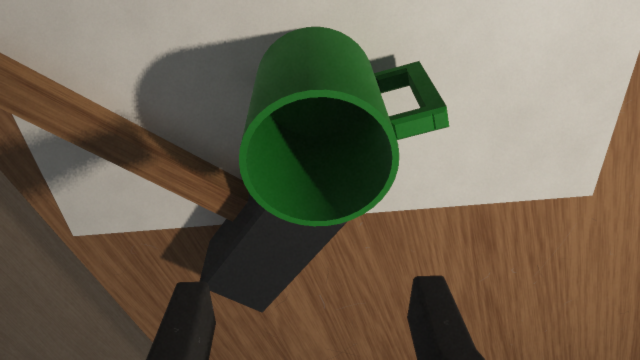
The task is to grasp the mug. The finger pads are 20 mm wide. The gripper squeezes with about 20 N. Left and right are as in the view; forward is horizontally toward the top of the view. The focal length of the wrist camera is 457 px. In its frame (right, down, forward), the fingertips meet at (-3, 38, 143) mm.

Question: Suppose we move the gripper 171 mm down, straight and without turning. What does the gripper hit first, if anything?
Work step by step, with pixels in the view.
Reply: Path of the gripper's tip: (311, 301) to (307, 86)
Height above the table: 189 mm to 18 mm
After 92 mm, a finger hits the mug at (391, 145).
Answer: The mug
